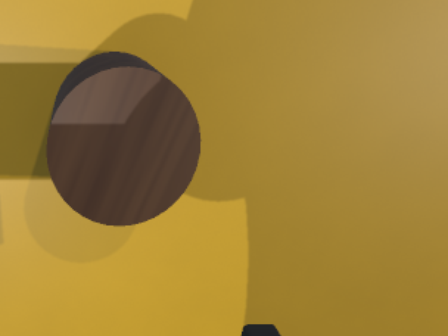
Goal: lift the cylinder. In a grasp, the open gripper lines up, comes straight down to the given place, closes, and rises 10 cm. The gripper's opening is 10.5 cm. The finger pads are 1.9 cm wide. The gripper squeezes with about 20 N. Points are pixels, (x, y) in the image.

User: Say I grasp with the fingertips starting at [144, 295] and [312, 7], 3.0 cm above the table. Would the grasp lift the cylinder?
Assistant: No
